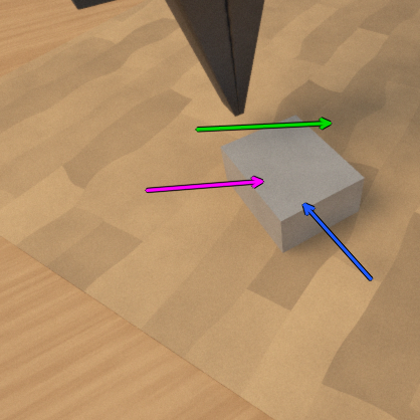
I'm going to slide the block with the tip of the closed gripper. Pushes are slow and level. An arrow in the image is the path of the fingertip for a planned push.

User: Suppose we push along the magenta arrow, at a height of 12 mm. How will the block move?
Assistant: It slides along with almost no turn.
